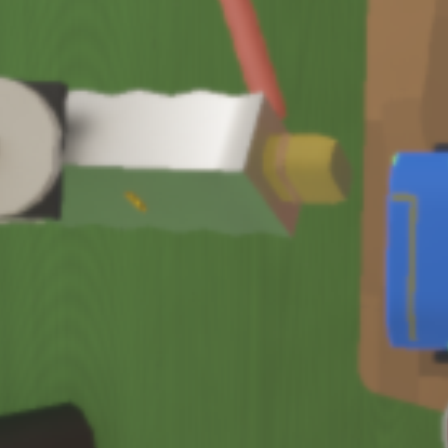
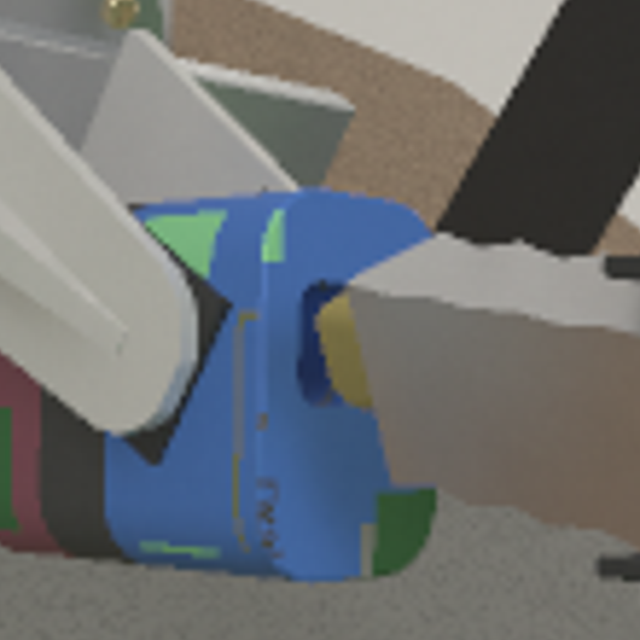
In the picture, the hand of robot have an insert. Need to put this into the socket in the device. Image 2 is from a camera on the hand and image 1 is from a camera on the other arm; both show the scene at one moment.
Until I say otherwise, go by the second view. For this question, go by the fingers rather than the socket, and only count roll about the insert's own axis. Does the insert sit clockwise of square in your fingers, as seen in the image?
No
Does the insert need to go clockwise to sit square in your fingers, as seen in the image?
Yes
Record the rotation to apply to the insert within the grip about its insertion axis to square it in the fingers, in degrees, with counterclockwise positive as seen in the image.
-26.3°
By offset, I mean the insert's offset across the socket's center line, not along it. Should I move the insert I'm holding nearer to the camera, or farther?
I should move it farther.
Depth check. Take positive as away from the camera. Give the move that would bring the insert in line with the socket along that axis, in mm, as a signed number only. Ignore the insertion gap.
+6.8
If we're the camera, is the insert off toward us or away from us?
toward us
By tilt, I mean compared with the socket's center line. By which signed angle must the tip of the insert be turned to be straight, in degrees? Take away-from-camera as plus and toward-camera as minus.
-1.9°
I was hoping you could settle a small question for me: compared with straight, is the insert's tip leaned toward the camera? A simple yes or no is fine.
No
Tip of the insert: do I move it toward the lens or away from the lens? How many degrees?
Toward the lens, 1.9°
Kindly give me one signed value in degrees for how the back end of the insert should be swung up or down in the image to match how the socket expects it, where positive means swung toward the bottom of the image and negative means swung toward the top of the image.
-8.3°
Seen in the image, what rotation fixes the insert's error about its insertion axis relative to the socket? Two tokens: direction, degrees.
clockwise 26.4
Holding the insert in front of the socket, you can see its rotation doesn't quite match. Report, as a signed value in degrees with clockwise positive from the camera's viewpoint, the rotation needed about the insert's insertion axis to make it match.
+26.4 degrees
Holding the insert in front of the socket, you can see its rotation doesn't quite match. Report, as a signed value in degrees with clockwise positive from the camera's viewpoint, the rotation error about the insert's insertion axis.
-26.4 degrees
